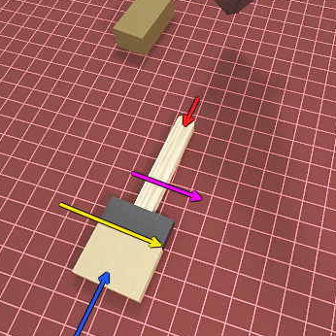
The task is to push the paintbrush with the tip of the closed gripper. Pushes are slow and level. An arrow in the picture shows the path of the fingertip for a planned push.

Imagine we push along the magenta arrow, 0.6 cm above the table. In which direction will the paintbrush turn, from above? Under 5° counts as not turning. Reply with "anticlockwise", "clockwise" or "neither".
clockwise
